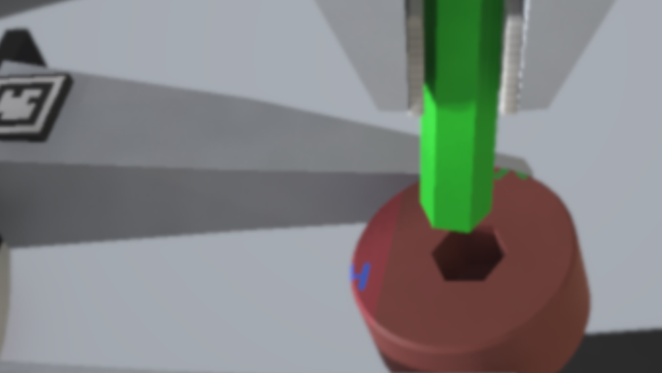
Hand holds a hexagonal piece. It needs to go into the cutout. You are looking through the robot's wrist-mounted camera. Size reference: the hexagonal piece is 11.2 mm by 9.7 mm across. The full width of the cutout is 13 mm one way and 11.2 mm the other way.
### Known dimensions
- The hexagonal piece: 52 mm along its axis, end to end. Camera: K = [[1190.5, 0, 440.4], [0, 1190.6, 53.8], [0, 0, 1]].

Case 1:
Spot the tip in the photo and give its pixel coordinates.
(455, 206)
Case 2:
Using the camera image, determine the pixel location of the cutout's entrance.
(469, 252)
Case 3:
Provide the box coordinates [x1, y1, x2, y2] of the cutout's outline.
[432, 225, 506, 281]
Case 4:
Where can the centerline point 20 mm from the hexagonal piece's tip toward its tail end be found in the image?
(459, 117)
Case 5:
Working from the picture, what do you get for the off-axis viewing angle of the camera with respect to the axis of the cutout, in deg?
40
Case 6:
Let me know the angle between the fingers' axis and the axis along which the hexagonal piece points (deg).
8
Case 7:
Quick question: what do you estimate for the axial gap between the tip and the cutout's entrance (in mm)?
11
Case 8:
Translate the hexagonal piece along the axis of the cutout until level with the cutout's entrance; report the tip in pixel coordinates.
(470, 250)
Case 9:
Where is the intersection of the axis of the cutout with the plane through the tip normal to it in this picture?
(454, 207)
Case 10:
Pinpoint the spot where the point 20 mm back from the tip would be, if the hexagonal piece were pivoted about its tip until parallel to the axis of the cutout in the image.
(426, 118)
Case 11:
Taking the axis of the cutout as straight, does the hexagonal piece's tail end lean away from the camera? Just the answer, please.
no
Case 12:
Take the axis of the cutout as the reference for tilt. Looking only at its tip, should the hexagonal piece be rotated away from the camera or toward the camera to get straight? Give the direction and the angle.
Toward the camera, 4°
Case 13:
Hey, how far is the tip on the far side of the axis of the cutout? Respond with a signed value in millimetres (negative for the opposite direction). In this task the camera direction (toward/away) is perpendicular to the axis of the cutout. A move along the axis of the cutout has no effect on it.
0
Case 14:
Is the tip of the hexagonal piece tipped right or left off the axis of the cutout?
left
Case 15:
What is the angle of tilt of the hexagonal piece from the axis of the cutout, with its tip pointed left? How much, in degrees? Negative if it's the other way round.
13
